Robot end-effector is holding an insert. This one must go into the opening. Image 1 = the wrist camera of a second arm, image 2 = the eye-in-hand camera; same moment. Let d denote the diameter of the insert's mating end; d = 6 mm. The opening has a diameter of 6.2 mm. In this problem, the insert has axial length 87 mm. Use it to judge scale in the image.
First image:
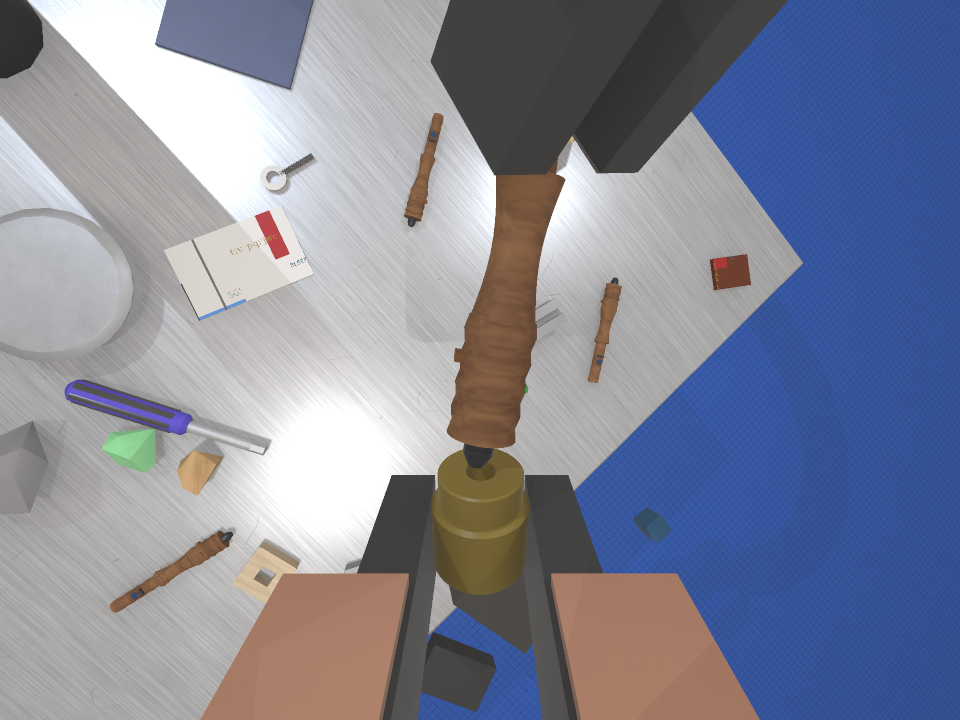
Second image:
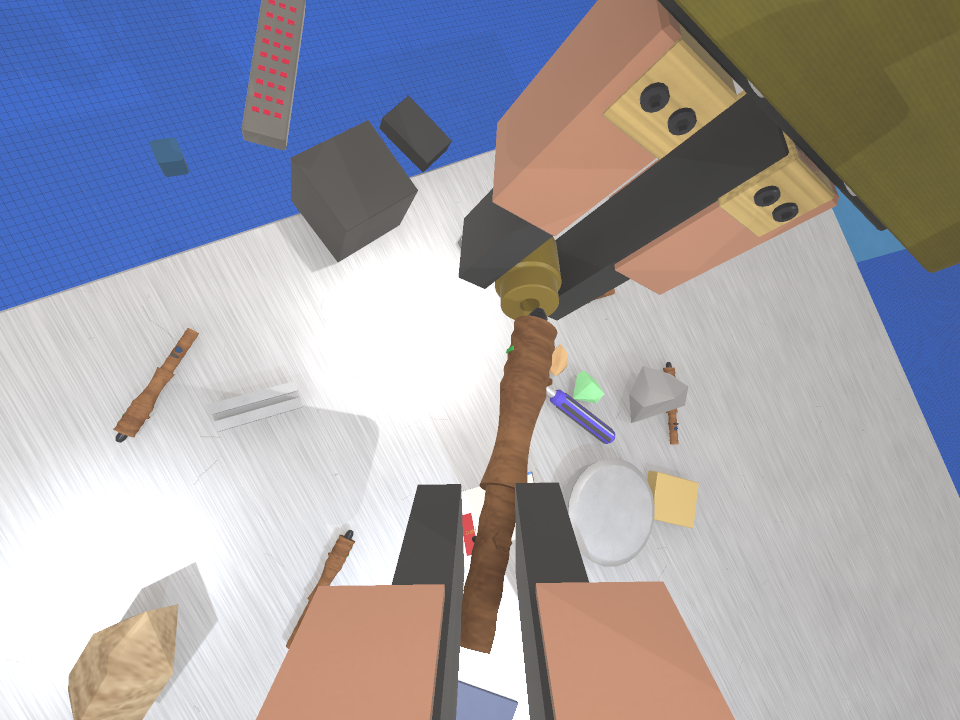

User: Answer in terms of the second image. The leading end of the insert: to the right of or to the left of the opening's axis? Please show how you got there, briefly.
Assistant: Tip at (539,311), opening at (529,305)
Gap along the axis ≈ 3.7 mm
Pushed straight in, it lands at (538,301)
Its miss has a component of 8.6 px to the right
Scale that way ≈ 3.33 px/mm
Offset = 8.6 / 3.33 = 2.6 mm
Answer: right
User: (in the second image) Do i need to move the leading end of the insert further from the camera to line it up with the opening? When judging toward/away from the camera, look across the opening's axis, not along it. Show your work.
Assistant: The second image: tip at (539,311), opening at (529,305)
The first image: tip at (475,464), opening at (480,471)
Let g be the gap along the axis, d the offset away from the second image's camera, and s the offset to the right in the second image
s ≈ 2.6 mm
In the second image it looks 2.1 mm out along the axis: 0.78 g + 0.63 d - 0.01 s = 2.1
In the first image it looks -1.0 mm across the axis (right is positive): -0.69 d - 0.72 s = -1.0
Solving: g = 3.7 mm, d = -1.3 mm
Answer: yes
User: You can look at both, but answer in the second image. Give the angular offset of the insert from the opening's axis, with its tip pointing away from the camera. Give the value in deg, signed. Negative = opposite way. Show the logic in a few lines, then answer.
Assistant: If it were straight, the insert would be seen about 52° from end-on
It's seen about 54° from end-on
Its tail end leans 54 - 52 = 2° further from the camera, so its tip points nearer to the camera
Answer: -2
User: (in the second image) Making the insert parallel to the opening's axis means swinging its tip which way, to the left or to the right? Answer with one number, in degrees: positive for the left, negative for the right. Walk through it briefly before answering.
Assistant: Tip at (539,311)
50 mm back along its center line: (506,473)
If it were straight, that would be at (555,475)
The difference has a component of 48.8 px to the left
At about 4.14 px/mm, that's 48.8 / 4.14 = 11.8 mm
Its tail end leans asin(11.8 / 50) = 14° that way, so its tip points to the right
Answer: 14
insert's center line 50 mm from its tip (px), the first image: (525,199)
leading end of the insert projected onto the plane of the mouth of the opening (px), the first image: (475,479)
